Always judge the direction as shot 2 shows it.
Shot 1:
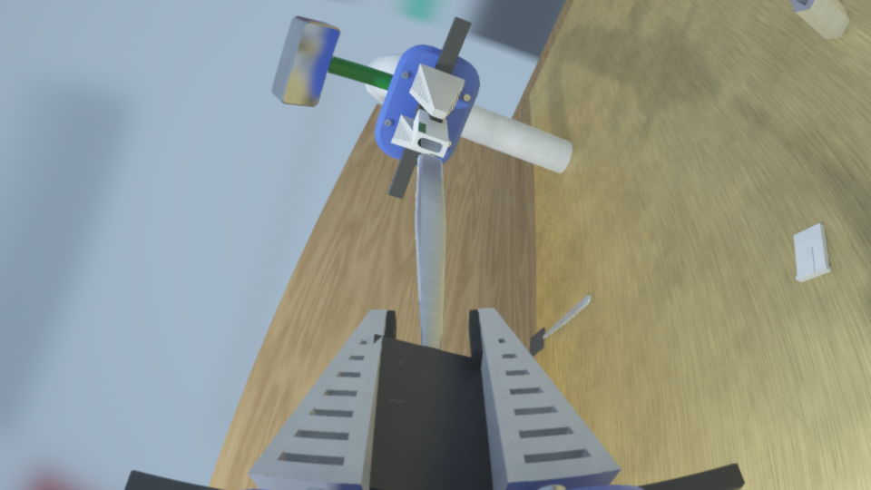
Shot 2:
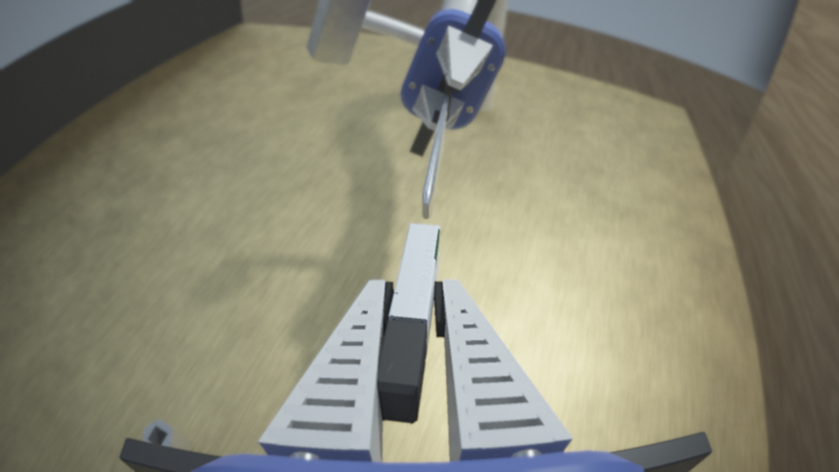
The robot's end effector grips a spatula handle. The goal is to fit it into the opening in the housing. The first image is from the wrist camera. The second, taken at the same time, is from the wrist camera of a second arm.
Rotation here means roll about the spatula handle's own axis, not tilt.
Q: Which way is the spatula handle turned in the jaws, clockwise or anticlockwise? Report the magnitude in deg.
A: anticlockwise, 21 degrees
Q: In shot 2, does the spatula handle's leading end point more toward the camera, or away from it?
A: toward
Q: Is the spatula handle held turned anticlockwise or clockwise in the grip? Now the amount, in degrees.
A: anticlockwise, 21 degrees
